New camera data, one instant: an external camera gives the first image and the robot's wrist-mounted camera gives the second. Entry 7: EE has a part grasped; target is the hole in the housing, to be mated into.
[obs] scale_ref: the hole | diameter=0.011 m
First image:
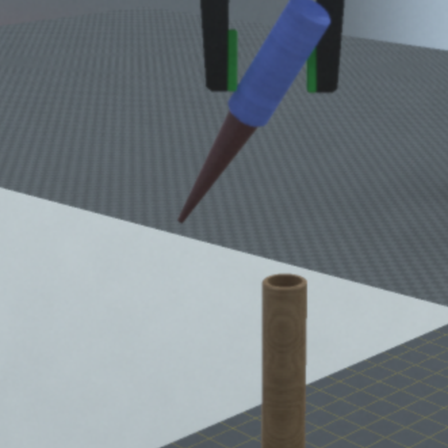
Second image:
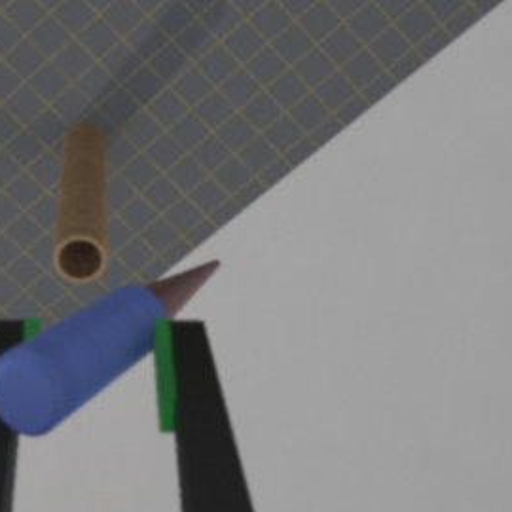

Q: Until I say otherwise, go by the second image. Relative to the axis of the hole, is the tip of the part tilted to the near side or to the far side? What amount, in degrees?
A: Far side, 19°
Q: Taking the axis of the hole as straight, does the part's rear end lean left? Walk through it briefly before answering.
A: Tip at [216, 263]
50 mm back along its center line: [112, 334]
If it were straight, that would be at [257, 424]
The difference has a component of 134.4 px left
At about 5.99 px/mm, that's 134.4 / 5.99 = 22.4 mm
Its rear end leans asin(22.4 / 50) = 27° that way, so its tip points right
Answer: Yes
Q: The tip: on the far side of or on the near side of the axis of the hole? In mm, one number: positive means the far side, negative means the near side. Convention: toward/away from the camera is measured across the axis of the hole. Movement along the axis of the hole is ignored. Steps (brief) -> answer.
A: The second image: tip at [216, 263], hole at [80, 259]
The first image: tip at [180, 221], hole at [284, 280]
Let g be the gap along the axis, d the offset away from the second image's camera, and s the offset to the right in the second image
s ≈ 31.9 mm
In the second image it looks -0.1 mm out along the axis: 0.51 g + 0.85 d - 0.12 s = -0.1
In the first image it looks 17.4 mm out along the axis: 0.94 g + 0.35 d - 0.04 s = 17.4
Solving: g = 23.5 mm, d = -9.7 mm
Answer: -9.7
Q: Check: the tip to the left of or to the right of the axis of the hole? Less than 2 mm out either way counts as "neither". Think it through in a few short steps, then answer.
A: Tip at [216, 263], hole at [80, 259]
Gap along the axis ≈ 23.6 mm
Pushed straight in, it lands at [204, 213]
Its miss has a component of 127.7 px right
Scale that way ≈ 4.0 px/mm
Offset = 127.7 / 4.0 = 31.9 mm
Answer: Right
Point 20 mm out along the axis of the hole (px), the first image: [285, 219]
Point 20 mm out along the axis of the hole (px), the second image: [78, 305]
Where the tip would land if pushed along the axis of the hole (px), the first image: [181, 296]
